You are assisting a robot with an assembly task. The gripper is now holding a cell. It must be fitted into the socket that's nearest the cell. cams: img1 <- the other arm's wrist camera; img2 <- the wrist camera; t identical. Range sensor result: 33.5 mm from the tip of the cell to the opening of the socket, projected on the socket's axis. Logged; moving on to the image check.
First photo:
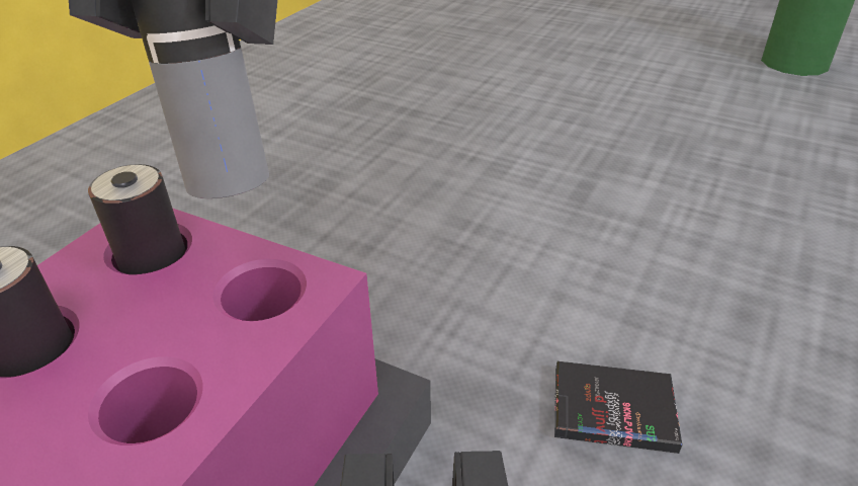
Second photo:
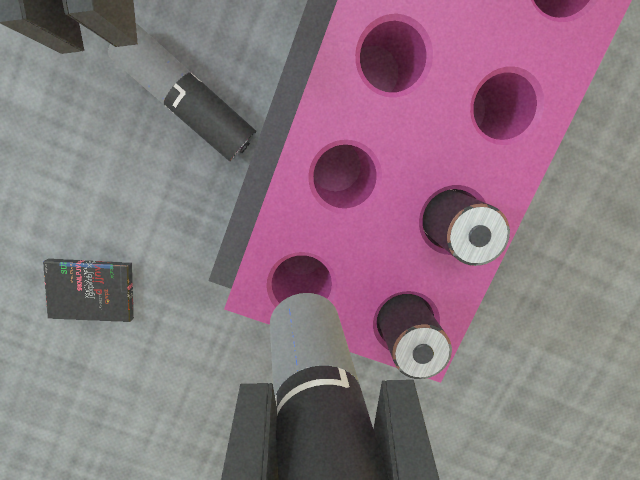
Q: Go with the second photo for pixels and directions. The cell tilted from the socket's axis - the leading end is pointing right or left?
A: left
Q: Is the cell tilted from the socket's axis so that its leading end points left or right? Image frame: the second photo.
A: left
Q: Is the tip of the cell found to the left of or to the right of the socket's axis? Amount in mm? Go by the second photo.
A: 0.7 mm right
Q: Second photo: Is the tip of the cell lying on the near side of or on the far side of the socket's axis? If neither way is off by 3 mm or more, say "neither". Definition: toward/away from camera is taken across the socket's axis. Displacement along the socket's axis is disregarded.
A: neither
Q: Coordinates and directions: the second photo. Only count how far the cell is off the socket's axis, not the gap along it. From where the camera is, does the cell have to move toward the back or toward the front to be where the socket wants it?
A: back
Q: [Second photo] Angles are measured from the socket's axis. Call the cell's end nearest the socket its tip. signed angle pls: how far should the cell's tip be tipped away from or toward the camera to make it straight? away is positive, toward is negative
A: +10°
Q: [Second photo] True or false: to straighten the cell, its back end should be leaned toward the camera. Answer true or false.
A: true
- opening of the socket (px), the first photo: (260, 288)
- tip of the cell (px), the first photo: (228, 182)
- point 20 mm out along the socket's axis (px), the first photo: (245, 226)
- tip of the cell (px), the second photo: (304, 322)
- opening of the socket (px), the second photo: (301, 285)
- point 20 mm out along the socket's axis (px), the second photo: (301, 308)
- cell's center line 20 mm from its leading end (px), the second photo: (313, 372)
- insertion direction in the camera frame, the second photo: [-0.05, -0.24, 0.97]
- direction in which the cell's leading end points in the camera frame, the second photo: [-0.15, -0.40, 0.90]
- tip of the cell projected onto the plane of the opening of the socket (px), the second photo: (303, 280)
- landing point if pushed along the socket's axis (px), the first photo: (255, 292)
